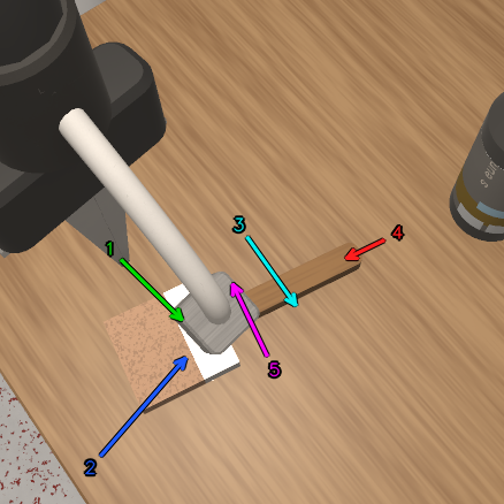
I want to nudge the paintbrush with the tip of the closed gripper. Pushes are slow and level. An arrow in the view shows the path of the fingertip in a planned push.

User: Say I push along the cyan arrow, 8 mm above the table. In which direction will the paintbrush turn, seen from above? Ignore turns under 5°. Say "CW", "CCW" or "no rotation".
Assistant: CW
